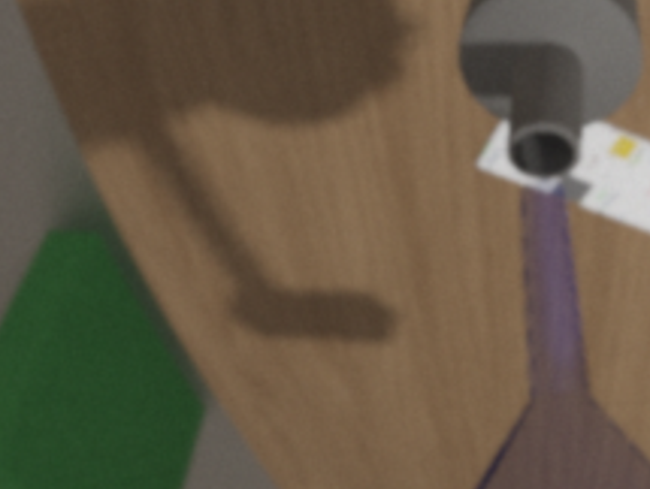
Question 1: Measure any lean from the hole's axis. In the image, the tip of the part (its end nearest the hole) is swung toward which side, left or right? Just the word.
left
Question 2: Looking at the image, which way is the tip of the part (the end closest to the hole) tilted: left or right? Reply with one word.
left
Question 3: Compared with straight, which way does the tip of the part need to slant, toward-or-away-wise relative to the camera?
Away from the camera
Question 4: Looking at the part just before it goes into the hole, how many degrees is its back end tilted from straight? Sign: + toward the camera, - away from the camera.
-21°
